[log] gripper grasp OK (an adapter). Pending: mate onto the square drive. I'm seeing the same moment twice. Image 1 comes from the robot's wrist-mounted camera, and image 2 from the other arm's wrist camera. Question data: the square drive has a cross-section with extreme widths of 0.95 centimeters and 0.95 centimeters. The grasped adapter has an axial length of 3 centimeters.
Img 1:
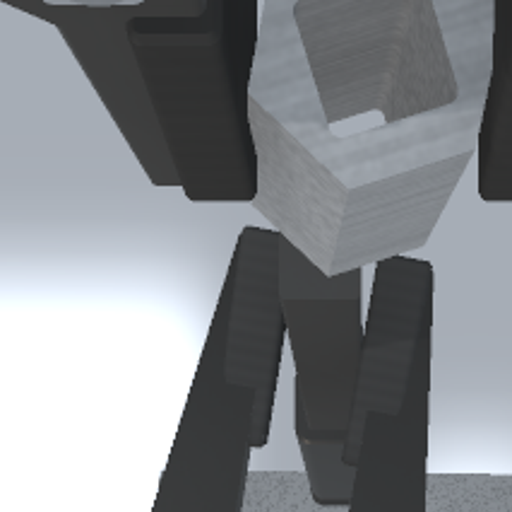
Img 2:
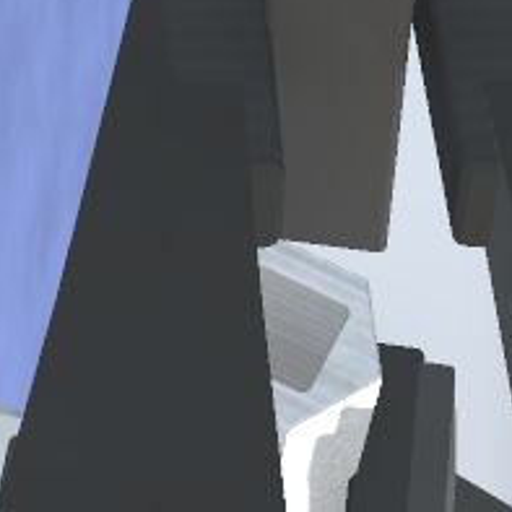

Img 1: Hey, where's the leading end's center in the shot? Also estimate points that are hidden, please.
[348, 174]
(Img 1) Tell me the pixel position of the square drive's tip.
[319, 258]
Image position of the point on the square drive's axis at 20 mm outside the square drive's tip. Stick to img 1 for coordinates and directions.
[312, 186]
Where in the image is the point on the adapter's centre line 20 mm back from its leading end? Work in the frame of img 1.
[365, 100]
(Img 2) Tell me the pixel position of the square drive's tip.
[330, 191]
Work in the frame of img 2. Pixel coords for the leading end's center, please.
[278, 326]
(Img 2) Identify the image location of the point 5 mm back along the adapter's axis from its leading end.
[272, 356]
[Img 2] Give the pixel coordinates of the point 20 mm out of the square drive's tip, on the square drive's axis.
[322, 308]
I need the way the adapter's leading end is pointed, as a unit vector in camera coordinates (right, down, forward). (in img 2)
[0.05, -0.72, -0.69]
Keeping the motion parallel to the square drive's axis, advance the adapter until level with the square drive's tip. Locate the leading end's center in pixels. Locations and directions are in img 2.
[282, 189]
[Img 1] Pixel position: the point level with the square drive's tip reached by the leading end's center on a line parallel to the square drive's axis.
[351, 261]
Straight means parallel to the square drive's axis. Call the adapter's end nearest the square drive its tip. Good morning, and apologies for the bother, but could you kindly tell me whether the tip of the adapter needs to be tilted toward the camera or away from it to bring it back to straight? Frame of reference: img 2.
Toward
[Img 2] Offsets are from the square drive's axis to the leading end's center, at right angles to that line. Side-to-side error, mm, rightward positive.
-4 mm
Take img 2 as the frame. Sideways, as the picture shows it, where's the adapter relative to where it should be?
Too far left
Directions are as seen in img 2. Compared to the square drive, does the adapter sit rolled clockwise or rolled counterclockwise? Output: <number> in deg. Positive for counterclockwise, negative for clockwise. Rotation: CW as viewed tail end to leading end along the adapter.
+18
